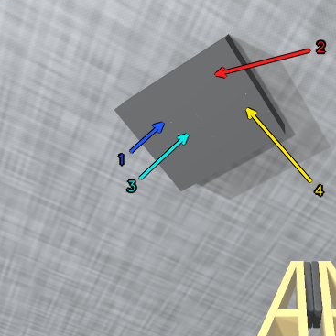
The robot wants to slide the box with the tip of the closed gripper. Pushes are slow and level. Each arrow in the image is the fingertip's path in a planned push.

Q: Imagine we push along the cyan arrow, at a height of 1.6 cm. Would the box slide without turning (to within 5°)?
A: Yes
